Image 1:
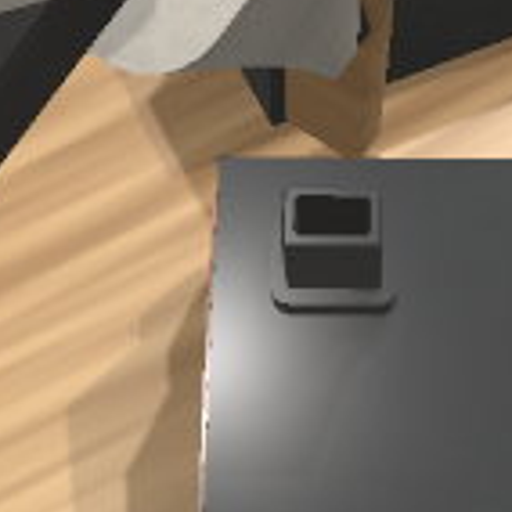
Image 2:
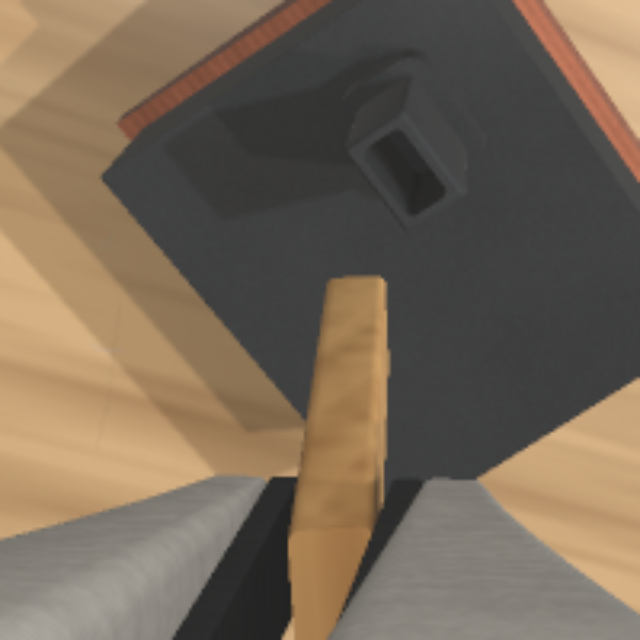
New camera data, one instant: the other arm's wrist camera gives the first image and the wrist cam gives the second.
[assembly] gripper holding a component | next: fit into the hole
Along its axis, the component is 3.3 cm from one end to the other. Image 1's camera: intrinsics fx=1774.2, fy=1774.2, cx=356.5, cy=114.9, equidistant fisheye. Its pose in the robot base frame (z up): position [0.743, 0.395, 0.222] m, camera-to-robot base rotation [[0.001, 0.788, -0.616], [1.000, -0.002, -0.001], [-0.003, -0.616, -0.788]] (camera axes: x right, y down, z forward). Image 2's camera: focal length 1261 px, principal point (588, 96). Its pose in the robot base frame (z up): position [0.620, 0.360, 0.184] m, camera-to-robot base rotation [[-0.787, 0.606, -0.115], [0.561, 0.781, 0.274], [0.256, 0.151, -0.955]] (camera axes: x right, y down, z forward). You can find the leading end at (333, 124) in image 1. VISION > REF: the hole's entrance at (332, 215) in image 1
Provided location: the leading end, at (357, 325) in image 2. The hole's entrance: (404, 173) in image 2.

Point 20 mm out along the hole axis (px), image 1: (328, 145)
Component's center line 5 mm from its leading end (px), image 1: (334, 100)
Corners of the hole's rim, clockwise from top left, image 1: (293, 195), (371, 196), (371, 236), (292, 235)
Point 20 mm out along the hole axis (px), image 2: (389, 248)
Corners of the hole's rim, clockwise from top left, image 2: (359, 152), (399, 126), (449, 193), (410, 219)
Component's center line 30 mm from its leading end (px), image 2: (337, 555)
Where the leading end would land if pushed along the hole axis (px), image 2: (388, 192)
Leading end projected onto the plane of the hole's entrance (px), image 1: (338, 237)

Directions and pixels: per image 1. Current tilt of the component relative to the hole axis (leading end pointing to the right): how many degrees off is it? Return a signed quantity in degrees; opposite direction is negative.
-3

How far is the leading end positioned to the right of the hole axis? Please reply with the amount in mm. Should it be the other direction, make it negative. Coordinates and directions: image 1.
1

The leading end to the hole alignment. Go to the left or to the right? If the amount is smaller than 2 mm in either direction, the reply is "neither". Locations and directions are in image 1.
neither

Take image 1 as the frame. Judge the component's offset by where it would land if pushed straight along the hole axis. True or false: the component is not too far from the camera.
True

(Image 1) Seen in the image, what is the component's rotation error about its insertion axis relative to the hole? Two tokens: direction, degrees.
clockwise 34

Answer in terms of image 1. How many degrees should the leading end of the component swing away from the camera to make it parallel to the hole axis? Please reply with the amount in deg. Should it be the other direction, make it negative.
3

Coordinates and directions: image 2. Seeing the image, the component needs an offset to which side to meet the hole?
The right

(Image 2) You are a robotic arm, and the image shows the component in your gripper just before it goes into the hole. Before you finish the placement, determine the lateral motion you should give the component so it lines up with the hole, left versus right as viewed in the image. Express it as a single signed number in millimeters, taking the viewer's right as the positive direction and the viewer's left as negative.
+1 mm

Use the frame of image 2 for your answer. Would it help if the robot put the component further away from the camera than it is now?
No

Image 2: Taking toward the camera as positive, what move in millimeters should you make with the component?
2 mm
